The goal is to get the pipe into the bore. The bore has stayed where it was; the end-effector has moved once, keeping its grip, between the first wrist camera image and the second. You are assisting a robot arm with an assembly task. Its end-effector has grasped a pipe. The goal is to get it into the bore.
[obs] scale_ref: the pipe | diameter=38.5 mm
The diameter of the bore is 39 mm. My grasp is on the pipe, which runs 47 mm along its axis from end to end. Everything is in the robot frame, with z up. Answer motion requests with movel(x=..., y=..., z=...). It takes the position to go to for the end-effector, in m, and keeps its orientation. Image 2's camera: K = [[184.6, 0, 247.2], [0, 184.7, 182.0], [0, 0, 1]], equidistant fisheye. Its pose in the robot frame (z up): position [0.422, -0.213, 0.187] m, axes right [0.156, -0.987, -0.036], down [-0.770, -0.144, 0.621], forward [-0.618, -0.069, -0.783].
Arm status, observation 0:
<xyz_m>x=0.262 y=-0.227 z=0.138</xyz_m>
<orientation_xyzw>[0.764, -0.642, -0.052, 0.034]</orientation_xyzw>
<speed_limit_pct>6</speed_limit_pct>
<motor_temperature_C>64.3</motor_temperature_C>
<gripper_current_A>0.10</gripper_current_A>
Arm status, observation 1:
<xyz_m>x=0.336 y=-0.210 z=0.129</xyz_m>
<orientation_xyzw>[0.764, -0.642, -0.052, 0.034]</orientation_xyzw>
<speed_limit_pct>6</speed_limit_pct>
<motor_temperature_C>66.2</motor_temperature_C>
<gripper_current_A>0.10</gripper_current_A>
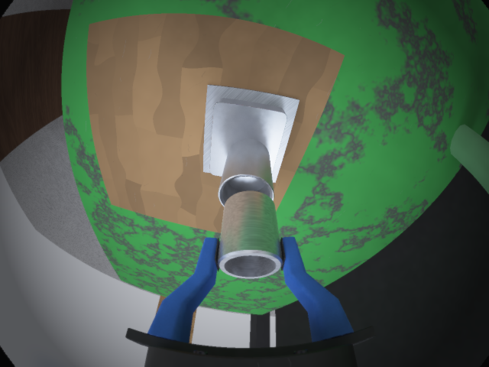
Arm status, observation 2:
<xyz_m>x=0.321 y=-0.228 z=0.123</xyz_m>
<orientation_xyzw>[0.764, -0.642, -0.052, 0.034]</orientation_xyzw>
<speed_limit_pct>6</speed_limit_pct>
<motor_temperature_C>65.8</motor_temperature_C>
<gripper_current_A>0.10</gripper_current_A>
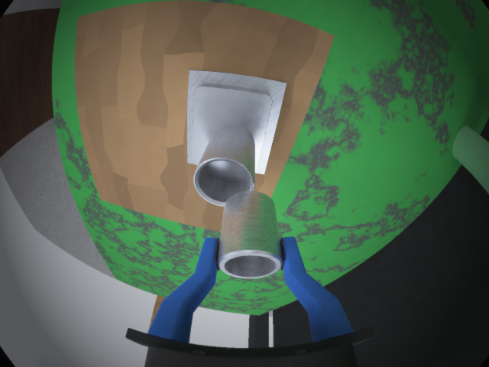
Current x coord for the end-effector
0.321
